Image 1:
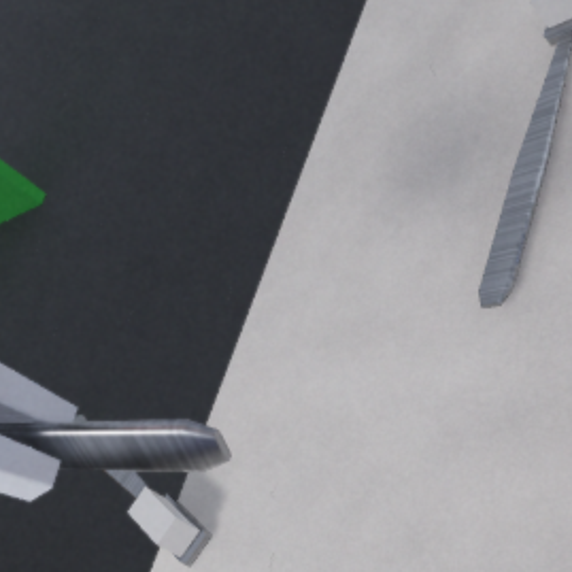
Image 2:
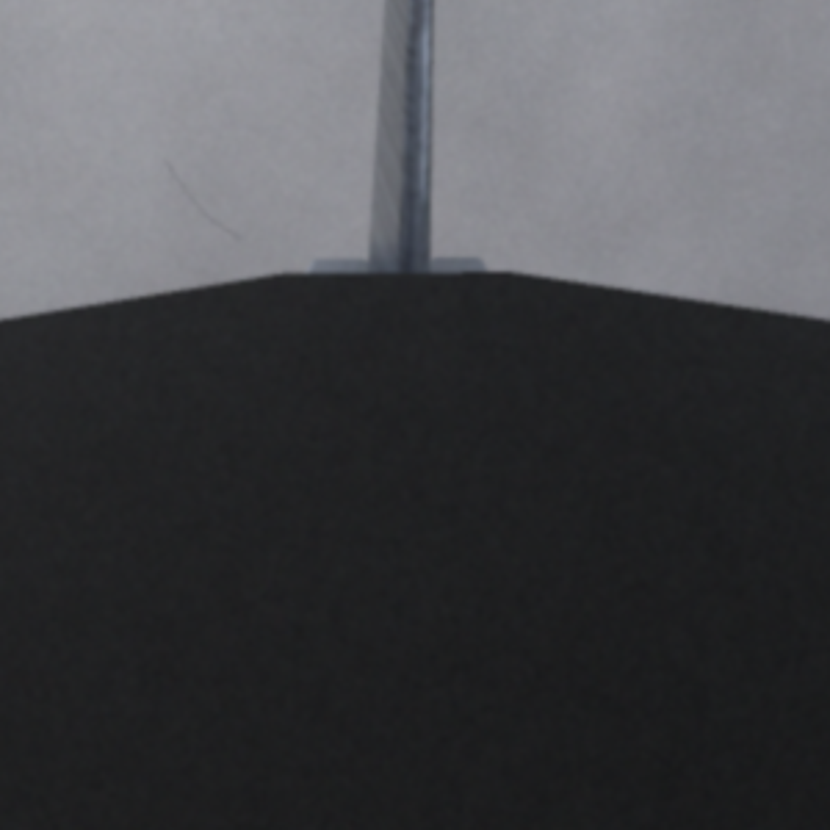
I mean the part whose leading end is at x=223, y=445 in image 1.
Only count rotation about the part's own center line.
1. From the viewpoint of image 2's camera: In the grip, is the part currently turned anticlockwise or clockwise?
anticlockwise
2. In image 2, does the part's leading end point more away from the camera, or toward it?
away
